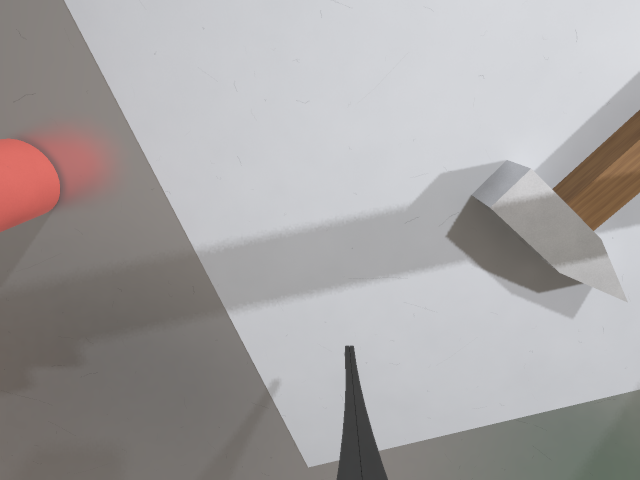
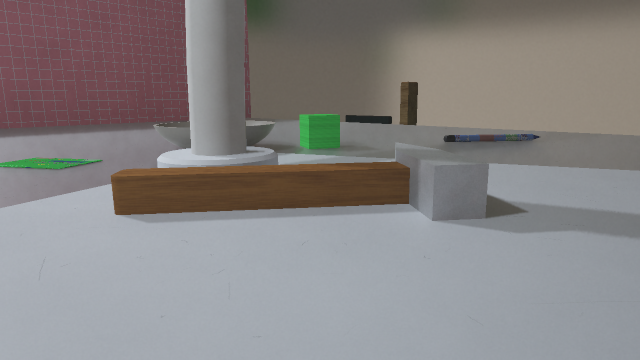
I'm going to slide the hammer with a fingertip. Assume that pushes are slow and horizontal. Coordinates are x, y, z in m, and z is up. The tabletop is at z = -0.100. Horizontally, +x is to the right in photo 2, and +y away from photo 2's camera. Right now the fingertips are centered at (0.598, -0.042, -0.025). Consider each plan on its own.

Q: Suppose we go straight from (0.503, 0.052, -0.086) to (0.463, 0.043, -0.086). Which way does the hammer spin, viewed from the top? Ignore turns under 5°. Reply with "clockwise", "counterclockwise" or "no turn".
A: counterclockwise

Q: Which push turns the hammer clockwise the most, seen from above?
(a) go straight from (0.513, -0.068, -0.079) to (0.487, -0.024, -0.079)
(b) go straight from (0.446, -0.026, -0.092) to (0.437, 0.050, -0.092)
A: (b)

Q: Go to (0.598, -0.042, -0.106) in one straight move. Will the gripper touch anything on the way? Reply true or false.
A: true

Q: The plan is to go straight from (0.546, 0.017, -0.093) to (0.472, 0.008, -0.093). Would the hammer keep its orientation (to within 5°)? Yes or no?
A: Yes

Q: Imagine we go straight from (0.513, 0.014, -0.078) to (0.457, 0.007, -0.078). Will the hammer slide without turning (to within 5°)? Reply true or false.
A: true
